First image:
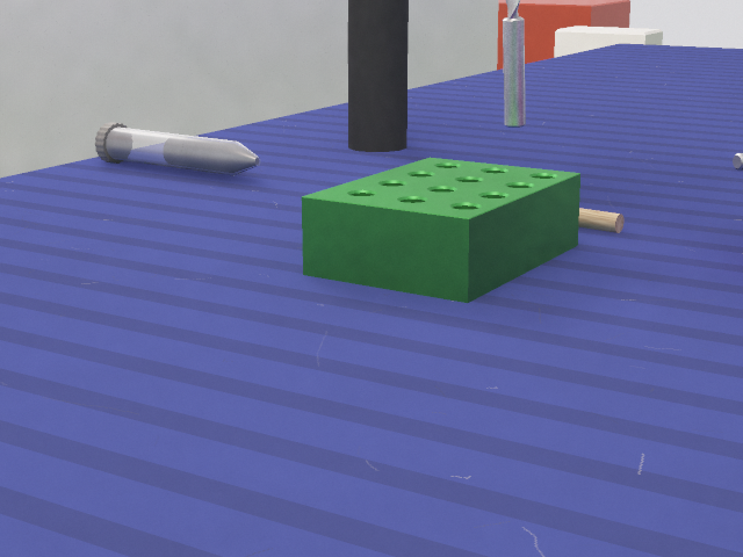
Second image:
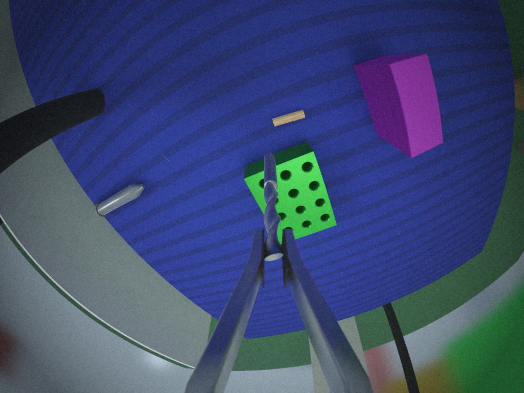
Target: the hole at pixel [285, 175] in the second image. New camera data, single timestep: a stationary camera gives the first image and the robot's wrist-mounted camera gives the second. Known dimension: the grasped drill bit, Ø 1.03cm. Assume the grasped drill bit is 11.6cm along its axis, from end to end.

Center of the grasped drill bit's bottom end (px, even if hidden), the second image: (269, 157)
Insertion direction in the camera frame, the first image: [0.01, 0.96, 0.27]
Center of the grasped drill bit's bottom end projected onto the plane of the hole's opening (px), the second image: (269, 151)
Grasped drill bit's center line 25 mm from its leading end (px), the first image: (514, 75)
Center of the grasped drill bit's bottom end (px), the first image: (515, 126)
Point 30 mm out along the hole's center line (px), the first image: (495, 106)

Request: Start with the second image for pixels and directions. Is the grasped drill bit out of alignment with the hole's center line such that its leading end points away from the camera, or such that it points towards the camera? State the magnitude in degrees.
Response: 3 degrees towards

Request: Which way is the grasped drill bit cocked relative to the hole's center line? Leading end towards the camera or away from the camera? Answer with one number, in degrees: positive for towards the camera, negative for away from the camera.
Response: 3
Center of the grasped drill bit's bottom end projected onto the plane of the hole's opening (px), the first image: (514, 158)
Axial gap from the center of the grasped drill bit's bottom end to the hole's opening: 16.2 mm
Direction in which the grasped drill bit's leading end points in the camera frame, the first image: [0.05, 0.95, 0.30]

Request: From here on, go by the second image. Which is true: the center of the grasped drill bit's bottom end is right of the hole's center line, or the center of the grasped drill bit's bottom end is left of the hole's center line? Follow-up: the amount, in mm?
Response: 13.7 mm left
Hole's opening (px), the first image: (494, 170)

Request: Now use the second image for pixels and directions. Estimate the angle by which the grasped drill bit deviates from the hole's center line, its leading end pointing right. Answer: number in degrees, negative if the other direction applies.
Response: 1
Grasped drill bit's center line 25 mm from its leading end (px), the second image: (270, 169)

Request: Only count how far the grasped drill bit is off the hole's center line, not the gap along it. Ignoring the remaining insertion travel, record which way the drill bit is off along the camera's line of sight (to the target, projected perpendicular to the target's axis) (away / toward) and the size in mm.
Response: Toward, 30.0 mm

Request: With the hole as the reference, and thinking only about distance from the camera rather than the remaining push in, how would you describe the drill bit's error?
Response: Closer to the camera than the target
